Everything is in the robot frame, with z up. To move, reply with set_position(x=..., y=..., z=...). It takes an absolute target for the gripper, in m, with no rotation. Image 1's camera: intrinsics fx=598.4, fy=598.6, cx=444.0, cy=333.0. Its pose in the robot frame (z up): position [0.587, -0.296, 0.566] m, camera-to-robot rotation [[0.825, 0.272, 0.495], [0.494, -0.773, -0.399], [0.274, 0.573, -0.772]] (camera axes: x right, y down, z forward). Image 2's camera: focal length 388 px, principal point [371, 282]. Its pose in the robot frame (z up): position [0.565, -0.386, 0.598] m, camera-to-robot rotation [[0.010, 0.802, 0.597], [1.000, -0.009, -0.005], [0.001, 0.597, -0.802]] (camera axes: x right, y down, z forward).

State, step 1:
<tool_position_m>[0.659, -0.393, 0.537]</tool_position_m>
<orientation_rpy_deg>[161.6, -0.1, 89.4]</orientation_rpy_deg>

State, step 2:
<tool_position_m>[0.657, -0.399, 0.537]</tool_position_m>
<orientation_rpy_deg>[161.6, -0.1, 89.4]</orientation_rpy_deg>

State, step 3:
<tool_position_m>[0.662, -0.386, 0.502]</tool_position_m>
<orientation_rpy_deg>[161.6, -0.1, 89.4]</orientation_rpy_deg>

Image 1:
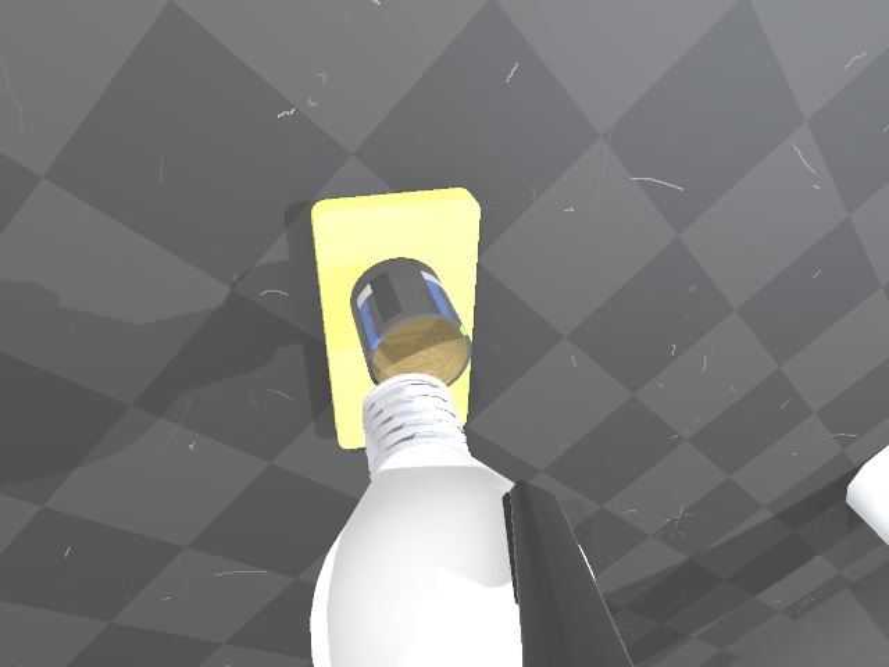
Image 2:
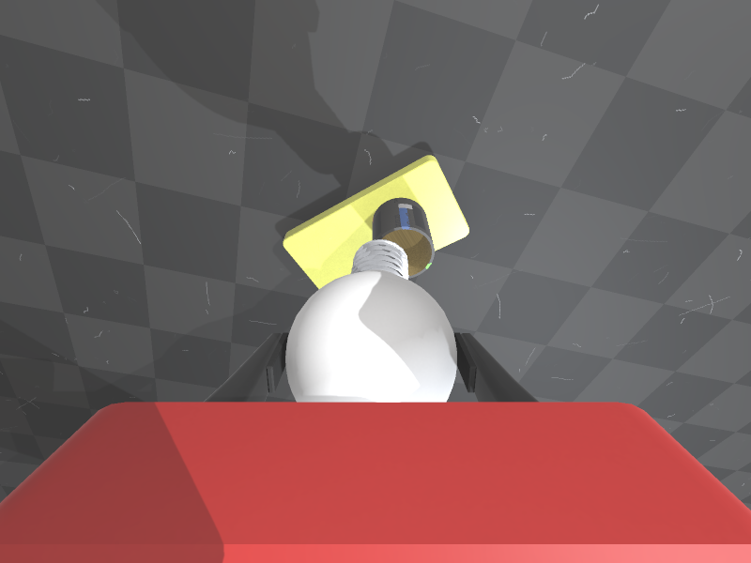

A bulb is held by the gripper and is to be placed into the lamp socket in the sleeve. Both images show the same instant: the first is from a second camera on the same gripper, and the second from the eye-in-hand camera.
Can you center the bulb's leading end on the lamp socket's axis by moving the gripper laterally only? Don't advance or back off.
set_position(x=0.663, y=-0.375, z=0.502)

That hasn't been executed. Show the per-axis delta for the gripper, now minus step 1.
[0.003, 0.007, -0.035]

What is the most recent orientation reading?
[161.6, -0.1, 89.4]

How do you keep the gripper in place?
set_position(x=0.662, y=-0.386, z=0.502)
